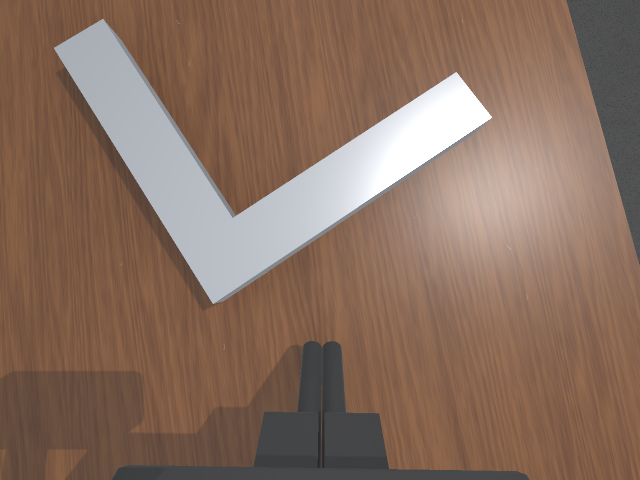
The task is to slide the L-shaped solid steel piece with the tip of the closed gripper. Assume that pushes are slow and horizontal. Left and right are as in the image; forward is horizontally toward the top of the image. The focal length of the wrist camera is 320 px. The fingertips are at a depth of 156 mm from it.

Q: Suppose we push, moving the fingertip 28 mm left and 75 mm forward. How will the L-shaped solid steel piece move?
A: It slides along with almost no turn.
